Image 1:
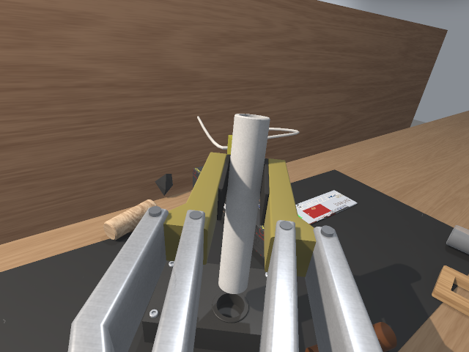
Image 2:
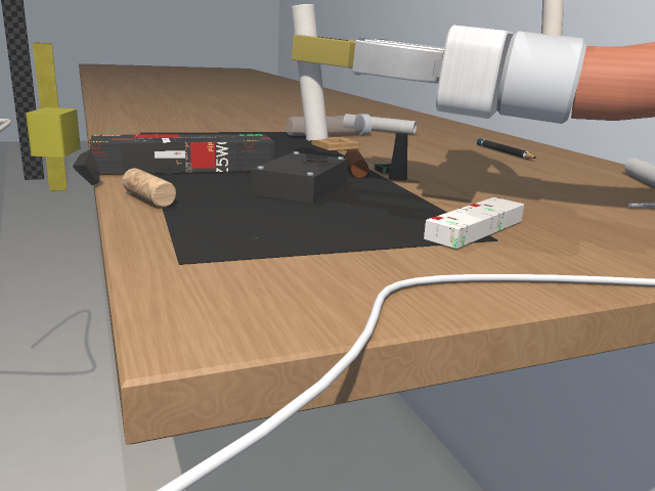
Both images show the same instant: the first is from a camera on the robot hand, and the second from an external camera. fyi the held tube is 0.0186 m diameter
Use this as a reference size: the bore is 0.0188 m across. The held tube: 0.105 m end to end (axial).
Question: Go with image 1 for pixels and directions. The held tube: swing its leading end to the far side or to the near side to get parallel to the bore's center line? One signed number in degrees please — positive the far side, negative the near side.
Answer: 10

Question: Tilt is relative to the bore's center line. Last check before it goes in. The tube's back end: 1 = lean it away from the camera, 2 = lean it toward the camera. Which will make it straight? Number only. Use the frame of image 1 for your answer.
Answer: 2

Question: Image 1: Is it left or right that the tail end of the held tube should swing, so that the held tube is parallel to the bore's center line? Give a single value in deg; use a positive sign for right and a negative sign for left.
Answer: 0

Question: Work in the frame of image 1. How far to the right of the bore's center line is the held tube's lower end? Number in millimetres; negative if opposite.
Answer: 0

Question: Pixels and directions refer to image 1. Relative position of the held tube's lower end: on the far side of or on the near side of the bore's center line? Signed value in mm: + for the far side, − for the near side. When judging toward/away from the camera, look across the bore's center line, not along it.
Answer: 1
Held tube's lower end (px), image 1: (232, 283)
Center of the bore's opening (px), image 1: (230, 304)
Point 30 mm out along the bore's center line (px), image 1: (234, 272)
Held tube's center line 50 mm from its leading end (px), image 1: (241, 212)
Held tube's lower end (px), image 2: (317, 138)
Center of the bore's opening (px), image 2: (317, 161)
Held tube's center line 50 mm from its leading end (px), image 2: (310, 77)
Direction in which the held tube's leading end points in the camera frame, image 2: [0.11, 0.95, 0.29]
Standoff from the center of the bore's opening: 19 mm
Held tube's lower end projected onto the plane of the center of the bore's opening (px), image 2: (316, 161)
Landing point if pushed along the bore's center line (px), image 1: (230, 303)
